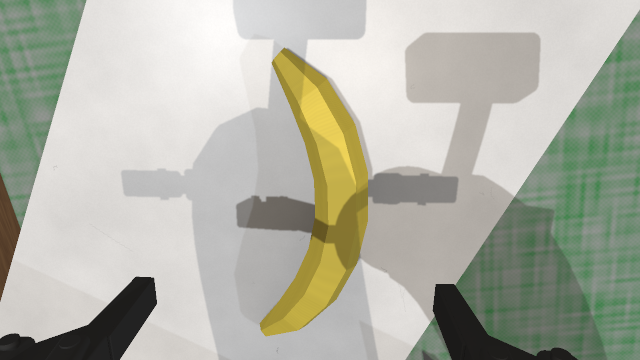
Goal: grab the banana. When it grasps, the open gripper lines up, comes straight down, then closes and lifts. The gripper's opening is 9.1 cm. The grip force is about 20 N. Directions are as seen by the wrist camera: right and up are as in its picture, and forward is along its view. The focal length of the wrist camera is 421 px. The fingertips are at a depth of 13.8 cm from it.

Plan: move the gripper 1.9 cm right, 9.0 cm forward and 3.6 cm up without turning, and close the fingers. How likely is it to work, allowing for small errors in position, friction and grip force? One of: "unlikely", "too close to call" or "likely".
too close to call
